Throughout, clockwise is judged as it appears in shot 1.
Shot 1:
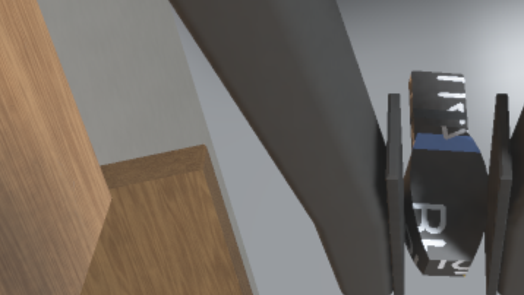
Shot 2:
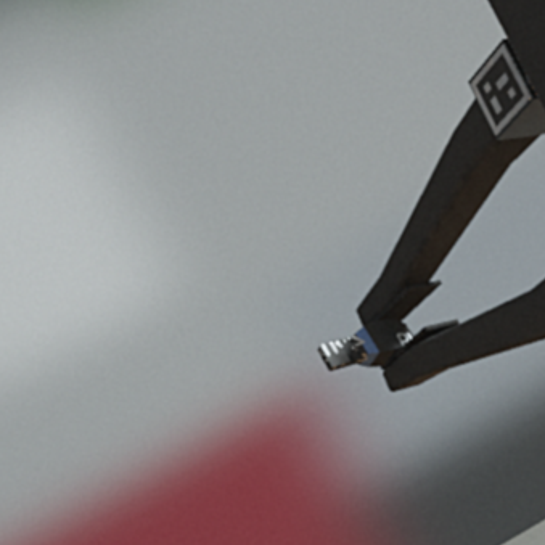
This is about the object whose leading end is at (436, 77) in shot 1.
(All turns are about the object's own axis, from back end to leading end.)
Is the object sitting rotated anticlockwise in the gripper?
no
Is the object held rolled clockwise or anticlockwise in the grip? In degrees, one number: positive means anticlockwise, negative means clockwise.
-10
